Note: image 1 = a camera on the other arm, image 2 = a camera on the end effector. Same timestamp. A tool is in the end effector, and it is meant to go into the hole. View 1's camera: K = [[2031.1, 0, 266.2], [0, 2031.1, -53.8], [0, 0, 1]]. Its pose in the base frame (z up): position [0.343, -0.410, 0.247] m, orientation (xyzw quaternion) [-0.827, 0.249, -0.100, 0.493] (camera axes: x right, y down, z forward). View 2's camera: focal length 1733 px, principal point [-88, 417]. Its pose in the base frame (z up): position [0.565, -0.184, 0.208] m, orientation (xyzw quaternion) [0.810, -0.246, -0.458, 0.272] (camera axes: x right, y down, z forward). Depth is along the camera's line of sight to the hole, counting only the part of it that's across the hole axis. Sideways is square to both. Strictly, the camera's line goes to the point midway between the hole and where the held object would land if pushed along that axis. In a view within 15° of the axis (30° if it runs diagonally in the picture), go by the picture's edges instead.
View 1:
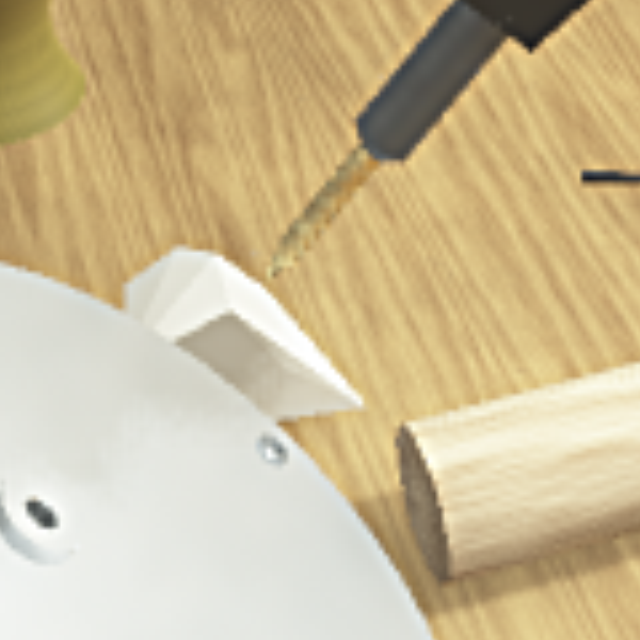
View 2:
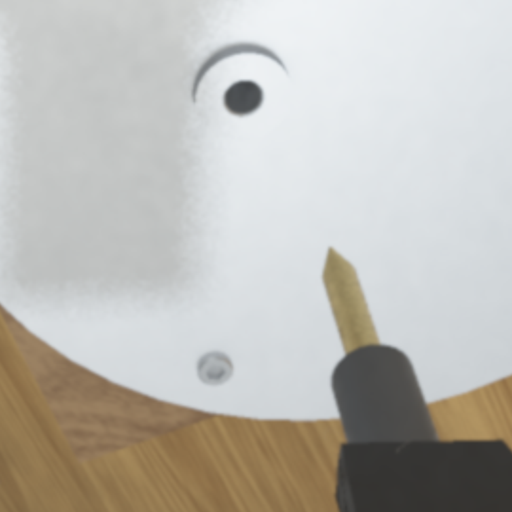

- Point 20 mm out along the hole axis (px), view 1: [132, 403]
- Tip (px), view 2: [330, 248]
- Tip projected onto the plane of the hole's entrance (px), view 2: [273, 71]
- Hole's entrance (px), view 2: [243, 98]
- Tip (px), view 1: [266, 278]
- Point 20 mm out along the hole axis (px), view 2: [265, 175]
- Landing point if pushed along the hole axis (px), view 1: [71, 513]
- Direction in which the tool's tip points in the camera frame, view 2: [0.03, -0.59, 0.80]
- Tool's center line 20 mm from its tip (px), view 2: [365, 357]
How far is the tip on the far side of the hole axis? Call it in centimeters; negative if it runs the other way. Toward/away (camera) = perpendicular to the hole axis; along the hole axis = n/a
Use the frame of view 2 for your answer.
-0.23
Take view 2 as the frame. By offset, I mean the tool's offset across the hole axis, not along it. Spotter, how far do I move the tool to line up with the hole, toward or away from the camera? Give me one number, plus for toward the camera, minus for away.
-2.3 mm
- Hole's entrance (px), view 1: [42, 512]
